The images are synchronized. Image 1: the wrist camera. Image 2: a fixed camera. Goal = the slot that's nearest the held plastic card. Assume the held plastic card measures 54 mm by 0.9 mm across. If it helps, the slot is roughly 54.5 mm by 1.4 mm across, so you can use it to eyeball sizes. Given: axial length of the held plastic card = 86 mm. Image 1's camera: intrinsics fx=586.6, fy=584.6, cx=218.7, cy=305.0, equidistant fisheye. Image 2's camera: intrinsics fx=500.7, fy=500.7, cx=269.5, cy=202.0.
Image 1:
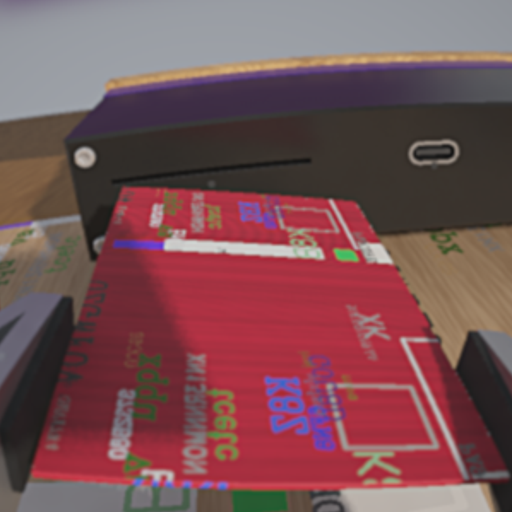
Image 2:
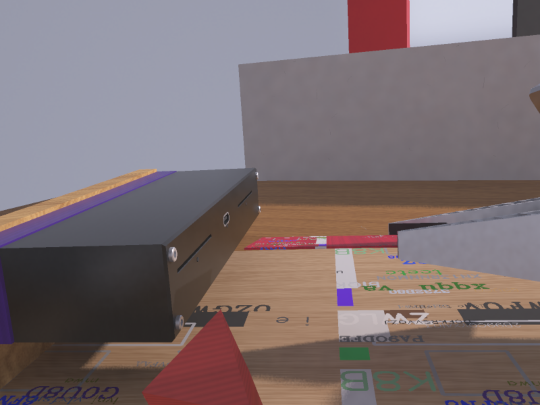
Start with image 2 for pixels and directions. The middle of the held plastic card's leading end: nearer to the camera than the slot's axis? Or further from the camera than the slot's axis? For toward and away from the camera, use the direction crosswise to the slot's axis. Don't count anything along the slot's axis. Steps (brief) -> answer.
Image 2: tip at [253, 242], slot at [196, 251]
Image 1: tip at [240, 194], slot at [209, 170]
Let g be the gap along the axis, d the offset away from image 2's camera, and s the offset downward in image 2
s ≈ -3.0 mm
In image 2 it looks 25.2 mm out along the axis: 0.96 g + 0.28 d = 25.2
In image 1 it looks 7.2 mm across the axis (right is positive): 0.99 d - 0.13 s = 7.2
Solving: g = 24.2 mm, d = 6.9 mm
Final answer: further
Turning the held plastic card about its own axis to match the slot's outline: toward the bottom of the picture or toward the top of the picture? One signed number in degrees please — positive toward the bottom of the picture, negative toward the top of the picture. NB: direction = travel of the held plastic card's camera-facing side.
11
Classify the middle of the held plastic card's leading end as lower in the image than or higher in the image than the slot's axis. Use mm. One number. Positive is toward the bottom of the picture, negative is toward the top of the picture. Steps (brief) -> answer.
Tip at [253, 242], slot at [196, 251]
Gap along the axis ≈ 24.3 mm
Pushed straight in, it lands at [200, 244]
Its miss has a component of 6.9 px toward the top of the picture
Scale that way ≈ 2.27 px/mm
Offset = 6.9 / 2.27 = 3.0 mm
Final answer: -3.0
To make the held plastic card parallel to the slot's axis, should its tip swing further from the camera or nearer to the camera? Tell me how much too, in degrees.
further, 1°
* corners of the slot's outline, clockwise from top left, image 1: [113, 180], [307, 158], [307, 163], [114, 185]
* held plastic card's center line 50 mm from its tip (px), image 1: [260, 309]
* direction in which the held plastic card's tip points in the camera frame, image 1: [-0.03, -0.52, 0.85]
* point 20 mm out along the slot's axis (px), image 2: [241, 250]
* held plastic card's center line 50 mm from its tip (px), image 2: [368, 240]
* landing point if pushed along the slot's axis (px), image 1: [237, 164]
